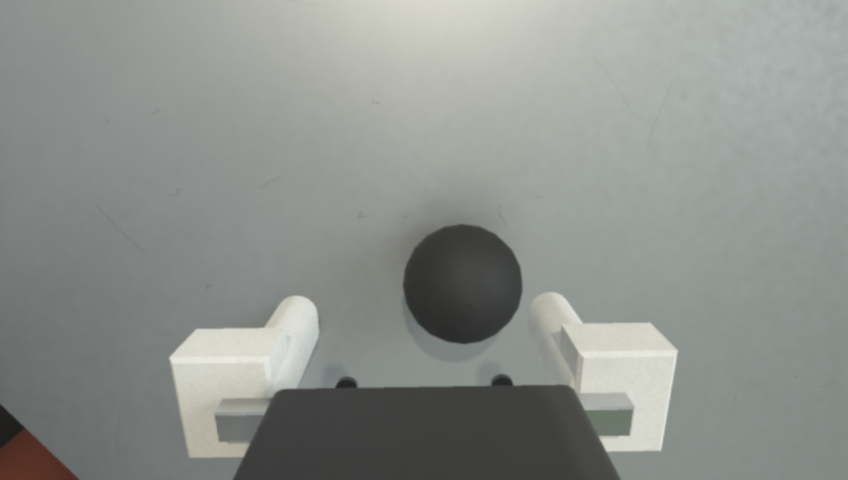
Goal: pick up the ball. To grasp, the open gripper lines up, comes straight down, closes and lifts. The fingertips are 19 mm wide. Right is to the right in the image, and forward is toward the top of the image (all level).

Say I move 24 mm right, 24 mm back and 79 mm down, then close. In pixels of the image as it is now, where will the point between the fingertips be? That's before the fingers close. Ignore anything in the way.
(469, 290)

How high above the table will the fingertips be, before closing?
36 mm

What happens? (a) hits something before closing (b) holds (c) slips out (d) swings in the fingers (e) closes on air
b

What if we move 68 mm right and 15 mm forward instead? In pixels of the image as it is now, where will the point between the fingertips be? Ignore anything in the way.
(632, 276)

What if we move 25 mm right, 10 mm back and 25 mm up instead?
(511, 389)

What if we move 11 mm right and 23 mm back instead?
(455, 379)

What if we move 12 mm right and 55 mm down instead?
(449, 261)

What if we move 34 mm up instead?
(424, 376)

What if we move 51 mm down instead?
(422, 264)

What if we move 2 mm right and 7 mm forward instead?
(428, 298)

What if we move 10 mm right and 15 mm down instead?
(451, 299)
